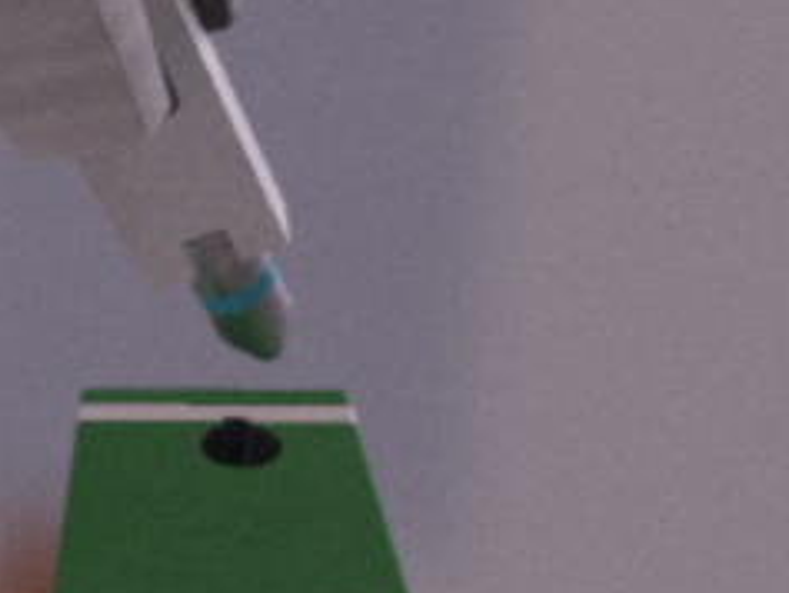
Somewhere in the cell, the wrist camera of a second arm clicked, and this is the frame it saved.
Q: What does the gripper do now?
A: Swing the gripped part's back end 23° to the right and 17° further from the camera, pivoting on its tip. Roll it 3° anticlockwise, as seen from its back end. Move the gripped part 2 mm to the left. Then slide it straight in.
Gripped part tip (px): (270, 350)
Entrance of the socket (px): (240, 445)
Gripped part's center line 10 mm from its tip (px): (218, 249)
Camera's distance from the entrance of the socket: 8.7 cm
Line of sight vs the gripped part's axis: 51°
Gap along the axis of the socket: 8 mm
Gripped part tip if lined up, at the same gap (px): (244, 347)
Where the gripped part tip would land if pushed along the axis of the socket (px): (265, 447)
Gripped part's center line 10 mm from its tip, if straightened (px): (277, 222)
